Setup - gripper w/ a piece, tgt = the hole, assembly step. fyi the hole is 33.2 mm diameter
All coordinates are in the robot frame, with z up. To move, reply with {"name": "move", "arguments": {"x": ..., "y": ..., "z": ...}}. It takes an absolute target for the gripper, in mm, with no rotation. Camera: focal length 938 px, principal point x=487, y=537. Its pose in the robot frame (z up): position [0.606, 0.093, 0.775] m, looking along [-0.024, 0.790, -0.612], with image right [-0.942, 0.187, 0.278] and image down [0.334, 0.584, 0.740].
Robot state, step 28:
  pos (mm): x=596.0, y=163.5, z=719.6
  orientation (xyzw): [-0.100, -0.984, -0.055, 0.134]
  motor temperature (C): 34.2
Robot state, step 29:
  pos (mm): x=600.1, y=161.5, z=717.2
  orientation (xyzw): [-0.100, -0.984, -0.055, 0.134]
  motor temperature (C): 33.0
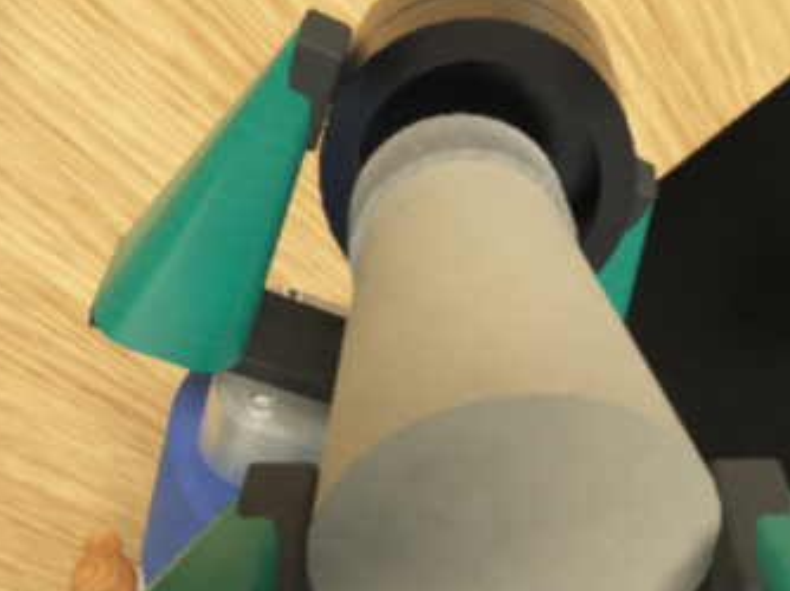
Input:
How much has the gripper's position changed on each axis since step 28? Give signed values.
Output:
x=4.1, y=-2.0, z=-2.4
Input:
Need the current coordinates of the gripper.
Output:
x=600.1, y=161.5, z=717.2
